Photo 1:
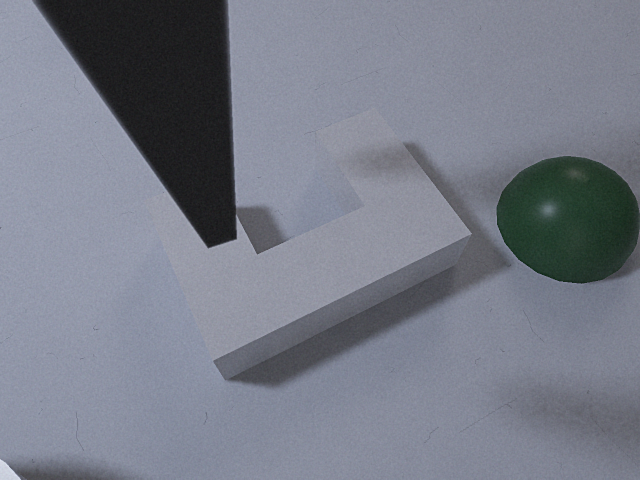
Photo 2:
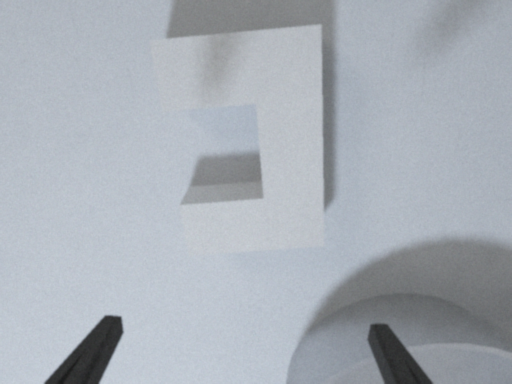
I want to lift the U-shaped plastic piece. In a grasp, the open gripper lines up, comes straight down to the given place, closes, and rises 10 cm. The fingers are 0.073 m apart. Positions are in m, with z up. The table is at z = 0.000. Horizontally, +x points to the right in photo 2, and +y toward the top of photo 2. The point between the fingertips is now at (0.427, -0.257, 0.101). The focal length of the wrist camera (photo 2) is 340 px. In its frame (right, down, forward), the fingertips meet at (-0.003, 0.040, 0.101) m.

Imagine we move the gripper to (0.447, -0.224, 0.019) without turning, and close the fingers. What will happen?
It's held firmly, and lifts cleanly.

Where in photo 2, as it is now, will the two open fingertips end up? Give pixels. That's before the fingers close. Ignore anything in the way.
(216, 147) and (365, 153)
